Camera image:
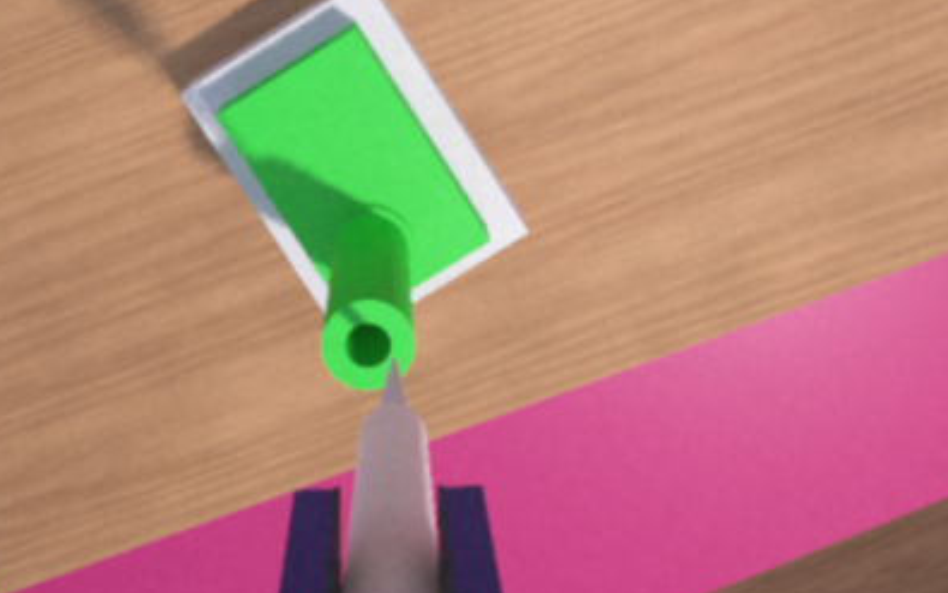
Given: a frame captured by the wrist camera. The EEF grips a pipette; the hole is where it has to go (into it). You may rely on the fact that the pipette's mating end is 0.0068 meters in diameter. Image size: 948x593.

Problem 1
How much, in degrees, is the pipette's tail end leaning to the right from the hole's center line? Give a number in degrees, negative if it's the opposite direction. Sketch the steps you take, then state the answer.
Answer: Tip at (393, 359)
50 mm back along its center line: (393, 436)
If it were straight, that would be at (397, 517)
The difference has a component of 4.7 px to the left
At about 6.09 px/mm, that's 4.7 / 6.09 = 0.8 mm
Its tail end leans asin(0.8 / 50) = 1° that way, so its tip points to the right
So: -1

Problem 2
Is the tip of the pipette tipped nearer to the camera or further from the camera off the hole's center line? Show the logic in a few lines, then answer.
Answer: Tip at (393, 359)
50 mm back along its center line: (393, 436)
If it were straight, that would be at (397, 517)
The difference has a component of 74.1 px nearer to the camera
At about 5.79 px/mm, that's 74.1 / 5.79 = 12.8 mm
Its tail end leans asin(12.8 / 50) = 15° that way, so its tip points further from the camera
So: further

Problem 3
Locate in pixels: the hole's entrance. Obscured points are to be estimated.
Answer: (368, 345)

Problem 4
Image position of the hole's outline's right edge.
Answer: (391, 345)

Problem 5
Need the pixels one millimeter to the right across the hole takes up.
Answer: 4.6

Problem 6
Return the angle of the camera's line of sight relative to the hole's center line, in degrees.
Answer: 28°

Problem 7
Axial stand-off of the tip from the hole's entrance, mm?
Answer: 2.6 mm

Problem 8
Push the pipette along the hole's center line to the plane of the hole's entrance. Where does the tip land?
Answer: (393, 353)
